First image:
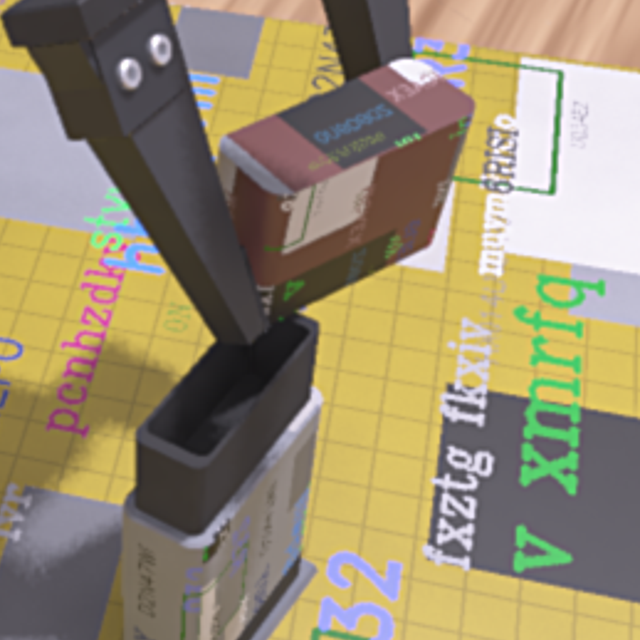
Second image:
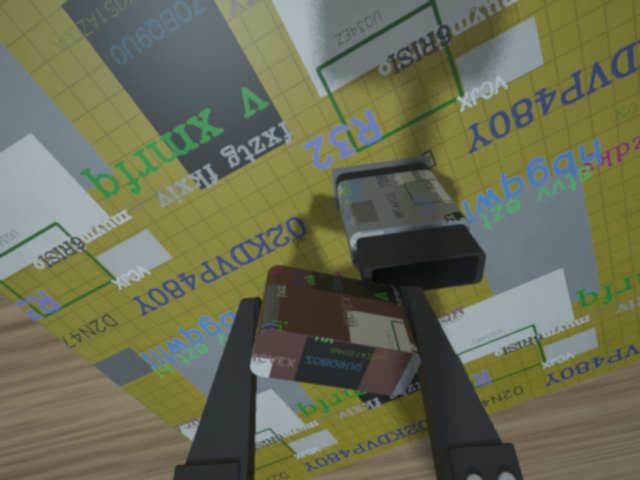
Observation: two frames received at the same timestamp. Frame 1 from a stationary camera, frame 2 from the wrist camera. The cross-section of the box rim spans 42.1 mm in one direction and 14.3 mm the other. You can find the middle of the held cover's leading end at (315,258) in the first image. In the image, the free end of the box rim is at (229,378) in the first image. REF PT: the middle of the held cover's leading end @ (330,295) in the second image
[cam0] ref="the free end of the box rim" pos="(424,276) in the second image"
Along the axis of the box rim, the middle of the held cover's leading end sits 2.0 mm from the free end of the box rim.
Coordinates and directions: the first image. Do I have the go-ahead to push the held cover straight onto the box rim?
Not yet. Swing the held cover's rear end 5° left, pivoting on its leading end. Twist it 21° counterclockwise, as seen from its rear end. Shift the held cover 13 mm left and 31 mm to the near side. Then push it straight on.

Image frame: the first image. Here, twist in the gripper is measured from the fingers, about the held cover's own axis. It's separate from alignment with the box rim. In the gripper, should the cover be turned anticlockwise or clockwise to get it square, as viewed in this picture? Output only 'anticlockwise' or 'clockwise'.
anticlockwise

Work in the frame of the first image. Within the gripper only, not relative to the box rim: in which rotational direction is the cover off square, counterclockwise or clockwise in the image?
Clockwise
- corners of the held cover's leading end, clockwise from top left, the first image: (187,275), (375,189), (441,242), (250,335)
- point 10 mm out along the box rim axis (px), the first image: (232,337)
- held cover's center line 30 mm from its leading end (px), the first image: (348,126)
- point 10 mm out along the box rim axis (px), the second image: (433,295)
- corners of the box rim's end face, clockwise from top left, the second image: (363,268), (487,251), (481,283), (365,298)
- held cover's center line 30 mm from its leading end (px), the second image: (335,363)
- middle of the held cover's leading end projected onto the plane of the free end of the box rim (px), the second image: (330,292)
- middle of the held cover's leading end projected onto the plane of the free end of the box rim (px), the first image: (314,266)
